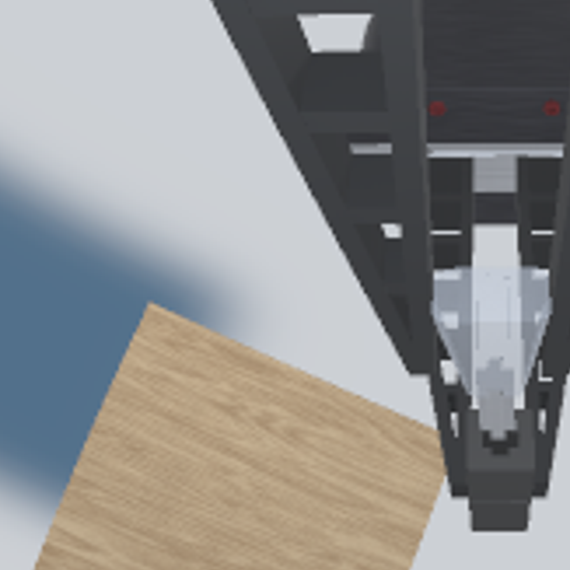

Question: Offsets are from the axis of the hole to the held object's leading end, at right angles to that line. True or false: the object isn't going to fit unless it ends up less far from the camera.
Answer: False

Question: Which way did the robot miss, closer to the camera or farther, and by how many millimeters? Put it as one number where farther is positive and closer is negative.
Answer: -1.4 mm

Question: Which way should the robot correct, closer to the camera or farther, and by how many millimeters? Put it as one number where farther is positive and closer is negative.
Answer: +1.4 mm

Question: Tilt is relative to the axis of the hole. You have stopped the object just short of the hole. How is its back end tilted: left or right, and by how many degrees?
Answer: Left, 2°

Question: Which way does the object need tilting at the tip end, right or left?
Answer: Left

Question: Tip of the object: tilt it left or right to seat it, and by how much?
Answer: Left by 2°
